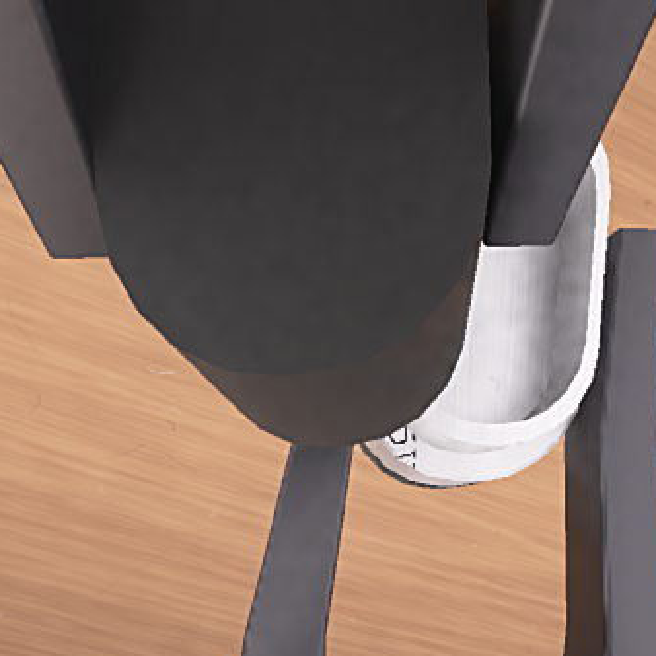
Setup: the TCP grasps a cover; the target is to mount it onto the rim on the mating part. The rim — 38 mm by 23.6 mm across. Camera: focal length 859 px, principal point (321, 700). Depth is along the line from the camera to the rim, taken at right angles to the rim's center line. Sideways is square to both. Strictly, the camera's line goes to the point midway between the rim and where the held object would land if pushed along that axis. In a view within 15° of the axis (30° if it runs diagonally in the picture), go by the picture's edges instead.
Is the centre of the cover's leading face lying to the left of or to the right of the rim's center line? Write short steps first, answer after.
Leading end at (330, 239), rim at (501, 271)
Gap along the axis ≈ 9.0 mm
Pushed straight on, it lands at (328, 263)
Its miss has a component of 162.2 px to the left
Scale that way ≈ 8.81 px/mm
Offset = 162.2 / 8.81 = 18.4 mm
Answer: Left
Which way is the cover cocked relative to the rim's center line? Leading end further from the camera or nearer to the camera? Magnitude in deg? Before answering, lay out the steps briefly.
Leading end at (330, 239)
30 mm back along its center line: (284, 64)
If it were straight, that would be at (339, 105)
The difference has a component of 14.2 px further from the camera
At about 15.96 px/mm, that's 14.2 / 15.96 = 0.9 mm
Its rear end leans asin(0.9 / 30) = 2° that way, so its leading end points nearer to the camera
Answer: 2° nearer
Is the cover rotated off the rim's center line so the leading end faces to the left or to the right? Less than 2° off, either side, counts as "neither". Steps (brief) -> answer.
Leading end at (330, 239)
30 mm back along its center line: (284, 64)
If it were straight, that would be at (339, 105)
The difference has a component of 67.3 px to the left
At about 14.76 px/mm, that's 67.3 / 14.76 = 4.6 mm
Its rear end leans asin(4.6 / 30) = 9° that way, so its leading end points to the right
Answer: Right
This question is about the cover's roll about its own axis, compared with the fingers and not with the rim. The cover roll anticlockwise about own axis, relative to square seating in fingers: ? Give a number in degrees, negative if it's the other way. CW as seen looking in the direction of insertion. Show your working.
Across its leading end, its midline runs from (201, 253) to (464, 224)
Square in the fingers, that would run from (200, 249) to (464, 228)
So it's rolled about 1° anticlockwise
Answer: 1
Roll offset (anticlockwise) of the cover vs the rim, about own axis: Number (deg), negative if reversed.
4
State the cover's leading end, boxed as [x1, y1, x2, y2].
[196, 18, 466, 447]
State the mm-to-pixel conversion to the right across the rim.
8.7
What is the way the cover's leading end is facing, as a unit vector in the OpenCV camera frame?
[0.12, -0.13, 0.99]
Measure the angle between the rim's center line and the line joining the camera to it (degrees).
18
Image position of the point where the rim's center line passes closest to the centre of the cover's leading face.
(519, 248)
